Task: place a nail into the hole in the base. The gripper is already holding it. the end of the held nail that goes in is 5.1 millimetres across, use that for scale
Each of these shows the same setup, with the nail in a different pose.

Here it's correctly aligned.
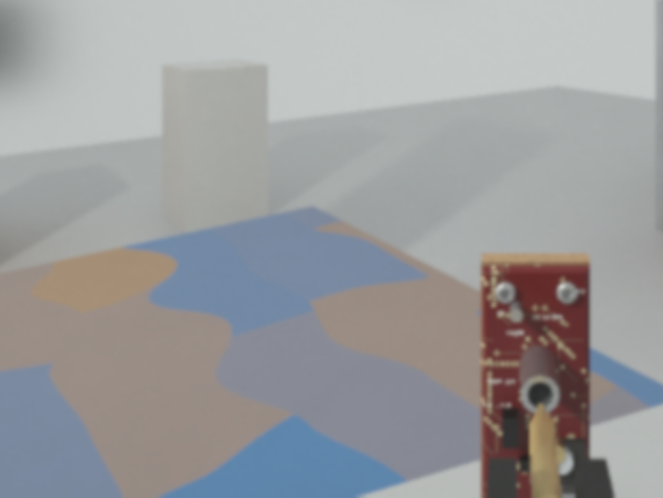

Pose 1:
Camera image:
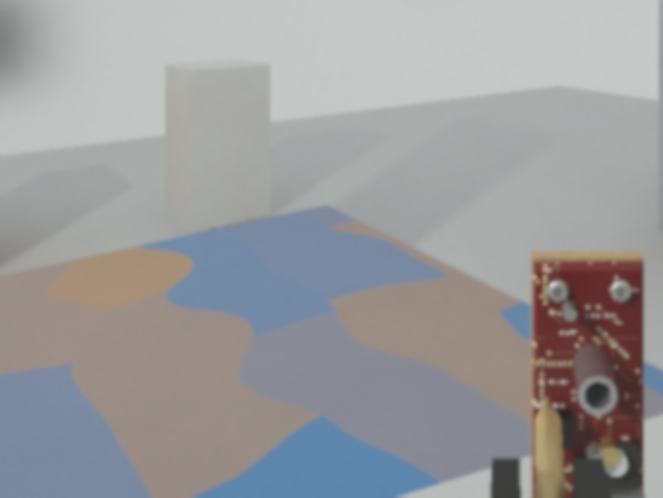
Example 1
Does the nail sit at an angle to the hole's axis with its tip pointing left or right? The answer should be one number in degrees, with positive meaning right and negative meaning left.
2
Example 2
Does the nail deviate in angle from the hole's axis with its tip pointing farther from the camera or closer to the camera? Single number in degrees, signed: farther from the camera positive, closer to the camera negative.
-3
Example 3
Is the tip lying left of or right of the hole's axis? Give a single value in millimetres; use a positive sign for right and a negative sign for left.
-10.7
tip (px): [546, 398]

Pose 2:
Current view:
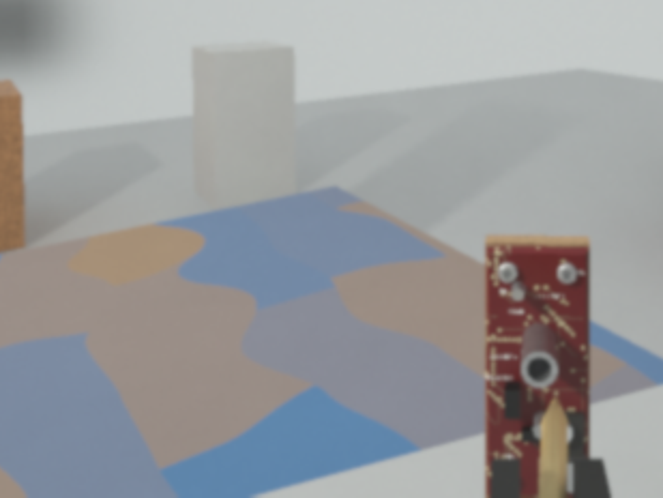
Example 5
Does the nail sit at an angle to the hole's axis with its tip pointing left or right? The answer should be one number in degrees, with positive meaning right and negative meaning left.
3
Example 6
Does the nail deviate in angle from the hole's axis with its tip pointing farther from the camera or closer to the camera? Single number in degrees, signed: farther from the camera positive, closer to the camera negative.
-2
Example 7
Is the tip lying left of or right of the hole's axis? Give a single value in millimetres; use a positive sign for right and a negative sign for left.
3.4
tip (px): [555, 398]

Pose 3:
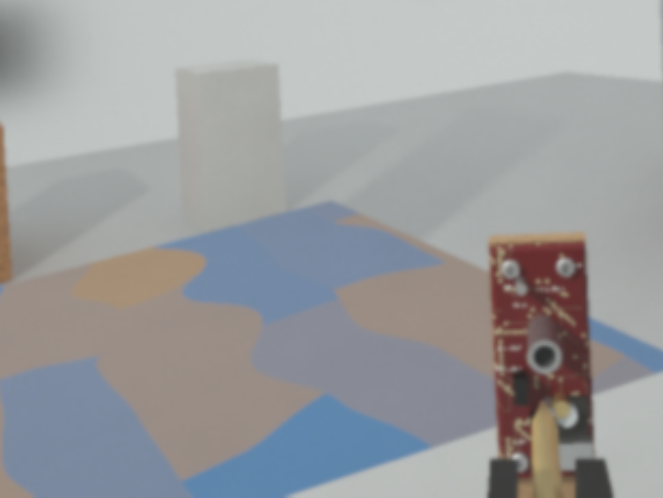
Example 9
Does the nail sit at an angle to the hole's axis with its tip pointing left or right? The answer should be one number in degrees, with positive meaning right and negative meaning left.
0
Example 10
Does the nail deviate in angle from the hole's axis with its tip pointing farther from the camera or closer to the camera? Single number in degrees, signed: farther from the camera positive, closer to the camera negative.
0
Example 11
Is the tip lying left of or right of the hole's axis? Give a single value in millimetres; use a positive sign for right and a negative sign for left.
-1.0
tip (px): [543, 403]

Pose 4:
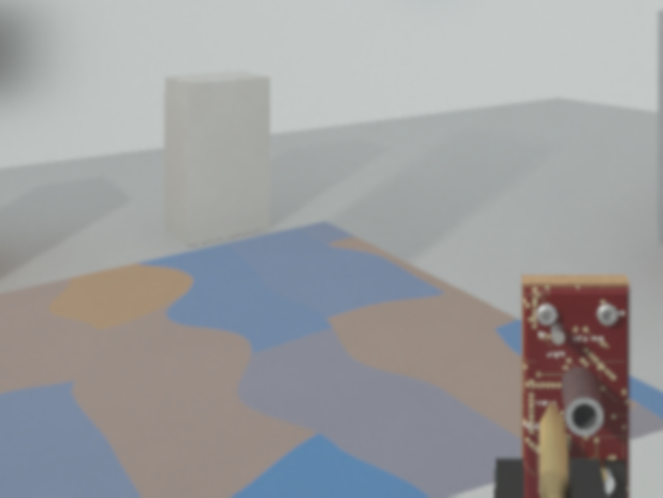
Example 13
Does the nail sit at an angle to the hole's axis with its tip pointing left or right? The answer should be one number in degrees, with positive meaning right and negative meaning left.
2
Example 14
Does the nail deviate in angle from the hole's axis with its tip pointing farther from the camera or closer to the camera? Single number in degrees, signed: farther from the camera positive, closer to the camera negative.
-2
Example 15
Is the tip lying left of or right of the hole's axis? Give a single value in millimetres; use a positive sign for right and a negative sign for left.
-6.5
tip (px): [551, 403]

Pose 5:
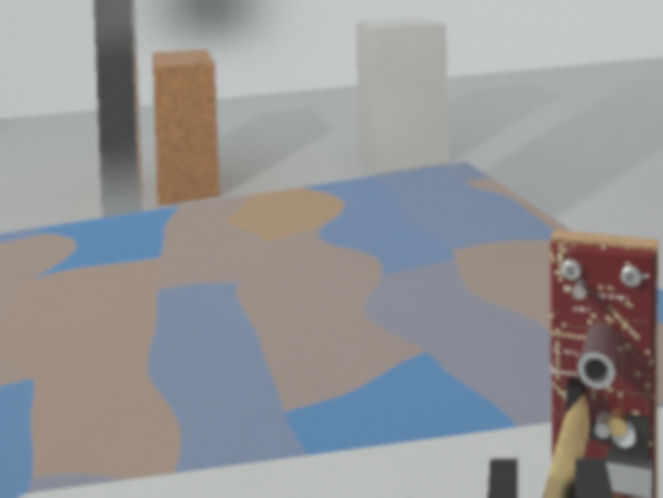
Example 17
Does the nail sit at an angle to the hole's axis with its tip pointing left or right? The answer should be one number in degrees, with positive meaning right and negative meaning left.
1
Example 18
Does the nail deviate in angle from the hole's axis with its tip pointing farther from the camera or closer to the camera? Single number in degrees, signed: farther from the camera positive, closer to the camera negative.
-2
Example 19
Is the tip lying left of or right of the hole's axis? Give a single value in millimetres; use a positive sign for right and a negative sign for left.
-1.2
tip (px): [583, 397]

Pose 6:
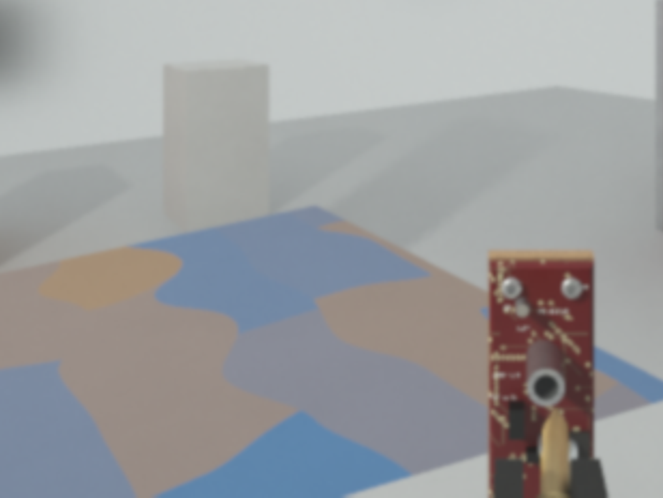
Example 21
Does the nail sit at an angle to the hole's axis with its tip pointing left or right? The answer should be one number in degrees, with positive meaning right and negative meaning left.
4
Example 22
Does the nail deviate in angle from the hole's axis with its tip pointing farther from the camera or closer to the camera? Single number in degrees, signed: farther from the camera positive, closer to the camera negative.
2
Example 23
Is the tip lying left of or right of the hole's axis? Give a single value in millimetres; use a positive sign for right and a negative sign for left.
1.8
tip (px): [556, 409]

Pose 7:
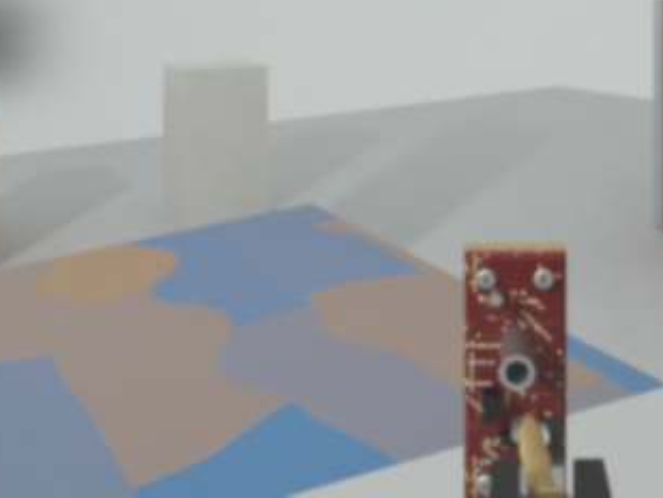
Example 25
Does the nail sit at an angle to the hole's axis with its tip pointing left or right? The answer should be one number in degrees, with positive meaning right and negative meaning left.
-5
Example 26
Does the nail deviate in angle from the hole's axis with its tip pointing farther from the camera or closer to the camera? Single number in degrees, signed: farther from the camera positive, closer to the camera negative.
5
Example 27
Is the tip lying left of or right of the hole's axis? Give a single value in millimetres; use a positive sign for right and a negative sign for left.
2.0
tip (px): [527, 415]
